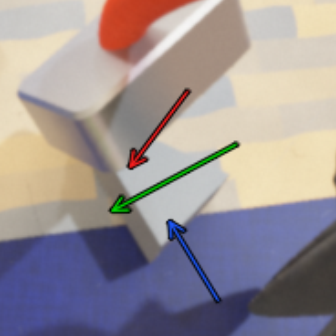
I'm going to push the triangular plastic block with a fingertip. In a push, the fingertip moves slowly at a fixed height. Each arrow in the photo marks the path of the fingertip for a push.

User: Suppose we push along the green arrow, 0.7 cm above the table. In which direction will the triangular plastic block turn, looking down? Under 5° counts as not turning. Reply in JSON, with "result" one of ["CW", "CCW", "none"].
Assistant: {"result": "CW"}
